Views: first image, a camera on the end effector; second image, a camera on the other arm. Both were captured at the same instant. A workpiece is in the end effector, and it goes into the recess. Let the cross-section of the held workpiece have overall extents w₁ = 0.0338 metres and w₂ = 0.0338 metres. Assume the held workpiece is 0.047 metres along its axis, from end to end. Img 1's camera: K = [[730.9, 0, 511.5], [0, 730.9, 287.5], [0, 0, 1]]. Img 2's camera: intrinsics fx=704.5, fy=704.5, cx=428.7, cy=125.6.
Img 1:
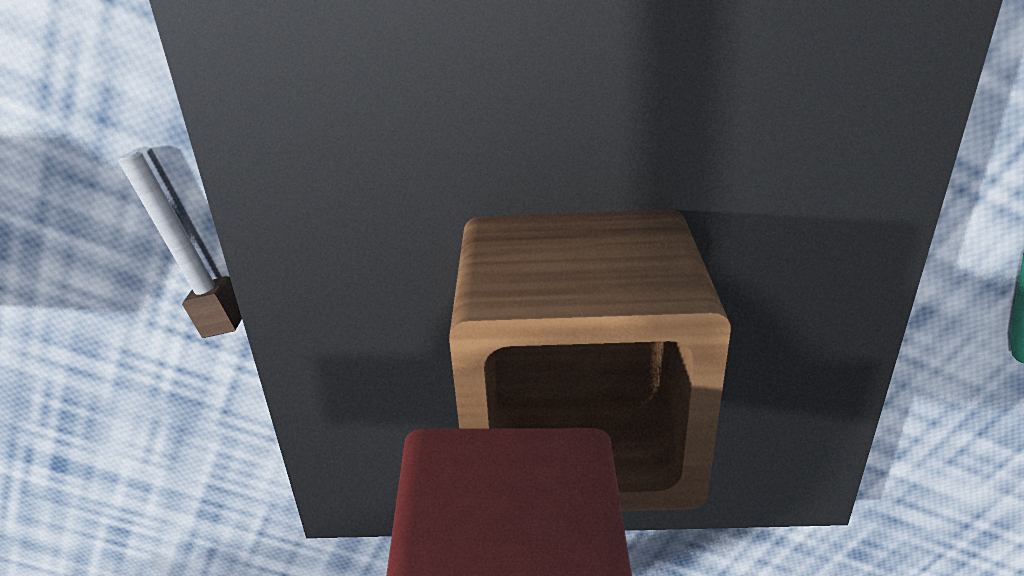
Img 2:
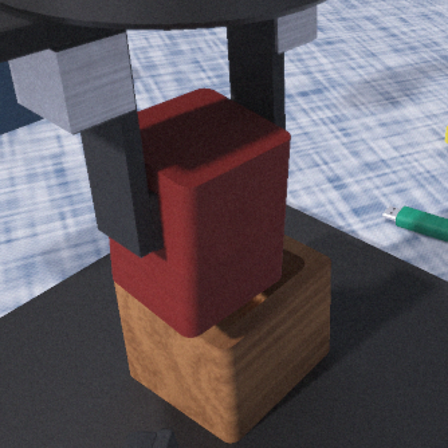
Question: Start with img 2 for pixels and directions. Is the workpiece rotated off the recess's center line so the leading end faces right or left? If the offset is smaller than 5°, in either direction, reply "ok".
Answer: ok
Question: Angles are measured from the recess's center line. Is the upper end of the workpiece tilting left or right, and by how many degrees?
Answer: Right, 4 degrees
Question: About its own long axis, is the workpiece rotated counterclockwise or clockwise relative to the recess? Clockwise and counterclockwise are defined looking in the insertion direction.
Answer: Clockwise
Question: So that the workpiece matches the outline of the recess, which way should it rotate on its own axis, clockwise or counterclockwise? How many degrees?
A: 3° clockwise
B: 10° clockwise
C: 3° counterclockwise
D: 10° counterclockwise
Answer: C
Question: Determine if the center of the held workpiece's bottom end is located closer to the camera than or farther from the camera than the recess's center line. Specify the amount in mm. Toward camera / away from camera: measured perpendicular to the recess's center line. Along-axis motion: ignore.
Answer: Closer, 14.0 mm
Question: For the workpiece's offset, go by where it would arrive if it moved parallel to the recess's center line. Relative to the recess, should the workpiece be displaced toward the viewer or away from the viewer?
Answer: Away from the viewer
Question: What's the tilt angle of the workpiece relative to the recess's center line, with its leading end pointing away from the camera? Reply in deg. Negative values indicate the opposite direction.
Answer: +3
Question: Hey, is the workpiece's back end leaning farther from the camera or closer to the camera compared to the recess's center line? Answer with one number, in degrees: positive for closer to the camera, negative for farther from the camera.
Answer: +3
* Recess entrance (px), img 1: (587, 423)
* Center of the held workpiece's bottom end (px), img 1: (507, 494)
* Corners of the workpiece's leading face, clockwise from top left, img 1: (402, 428), (612, 427), (596, 550), (417, 552)
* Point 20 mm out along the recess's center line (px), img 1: (598, 509)
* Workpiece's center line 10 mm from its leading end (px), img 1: (507, 544)
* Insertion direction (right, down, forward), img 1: [0.01, -0.53, 0.85]
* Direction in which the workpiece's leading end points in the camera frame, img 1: [-0.01, -0.60, 0.80]
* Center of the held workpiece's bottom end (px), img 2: (199, 275)
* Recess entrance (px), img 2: (226, 269)
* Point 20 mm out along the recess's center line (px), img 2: (222, 217)
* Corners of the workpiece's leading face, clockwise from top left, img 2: (107, 276), (206, 220), (286, 275), (190, 342)
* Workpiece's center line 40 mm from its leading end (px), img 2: (198, 157)
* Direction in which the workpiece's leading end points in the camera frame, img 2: [-0.16, 0.85, 0.51]
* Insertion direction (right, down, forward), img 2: [-0.08, 0.87, 0.49]
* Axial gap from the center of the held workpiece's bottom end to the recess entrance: 11.2 mm
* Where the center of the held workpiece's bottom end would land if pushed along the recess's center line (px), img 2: (202, 305)
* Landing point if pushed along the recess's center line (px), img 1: (508, 448)
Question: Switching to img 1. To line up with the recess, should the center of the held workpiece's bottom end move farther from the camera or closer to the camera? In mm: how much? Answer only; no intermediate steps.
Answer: Closer, 5.4 mm
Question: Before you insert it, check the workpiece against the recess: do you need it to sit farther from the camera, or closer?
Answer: Closer
